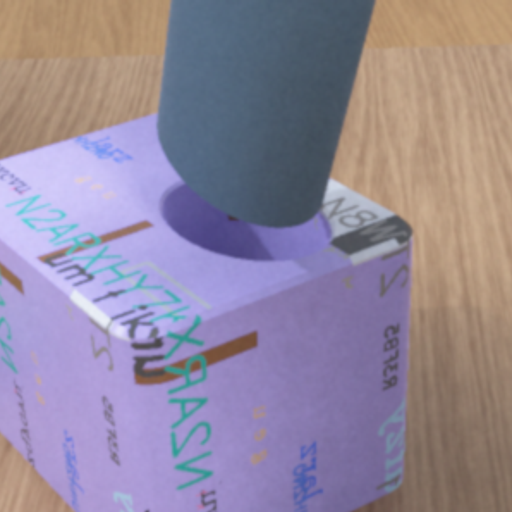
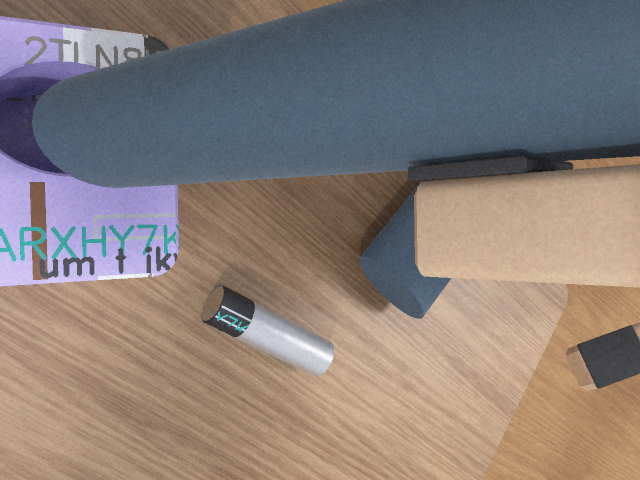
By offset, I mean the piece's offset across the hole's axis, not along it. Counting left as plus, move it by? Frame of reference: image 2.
6 mm

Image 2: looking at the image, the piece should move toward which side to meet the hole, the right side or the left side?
the left side

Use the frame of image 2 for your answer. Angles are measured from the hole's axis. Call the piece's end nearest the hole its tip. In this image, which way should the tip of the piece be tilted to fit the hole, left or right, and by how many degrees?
Right, 19 degrees

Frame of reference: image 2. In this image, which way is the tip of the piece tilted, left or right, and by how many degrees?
Left, 19 degrees

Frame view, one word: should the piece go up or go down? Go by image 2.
up

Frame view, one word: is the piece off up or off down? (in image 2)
down

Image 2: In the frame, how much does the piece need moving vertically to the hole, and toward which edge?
4 mm, toward the top edge
